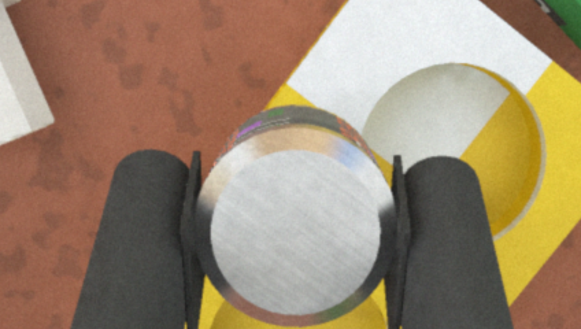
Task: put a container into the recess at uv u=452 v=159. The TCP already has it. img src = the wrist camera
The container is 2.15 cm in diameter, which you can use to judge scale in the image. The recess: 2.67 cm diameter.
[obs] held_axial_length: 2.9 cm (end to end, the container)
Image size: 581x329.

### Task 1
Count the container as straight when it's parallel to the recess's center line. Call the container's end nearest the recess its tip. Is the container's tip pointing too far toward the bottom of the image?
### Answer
No

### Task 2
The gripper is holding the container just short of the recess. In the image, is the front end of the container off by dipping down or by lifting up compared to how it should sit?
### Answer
up

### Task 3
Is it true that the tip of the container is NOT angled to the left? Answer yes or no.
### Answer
yes

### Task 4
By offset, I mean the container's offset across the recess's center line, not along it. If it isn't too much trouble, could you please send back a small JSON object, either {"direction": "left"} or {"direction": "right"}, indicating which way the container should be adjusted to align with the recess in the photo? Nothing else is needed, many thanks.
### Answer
{"direction": "right"}

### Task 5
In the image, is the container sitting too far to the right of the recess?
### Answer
No

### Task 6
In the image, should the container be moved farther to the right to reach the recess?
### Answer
Yes

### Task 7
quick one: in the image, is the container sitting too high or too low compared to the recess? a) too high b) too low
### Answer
b
